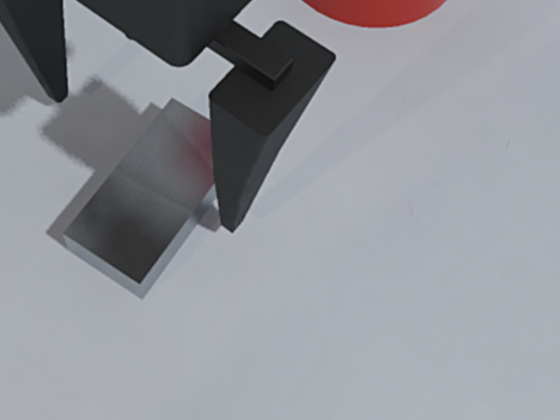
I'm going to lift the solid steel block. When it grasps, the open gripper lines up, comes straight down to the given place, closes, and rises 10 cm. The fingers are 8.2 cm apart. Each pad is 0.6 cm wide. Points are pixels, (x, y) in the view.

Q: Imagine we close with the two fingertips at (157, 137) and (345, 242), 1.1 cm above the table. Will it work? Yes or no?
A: No
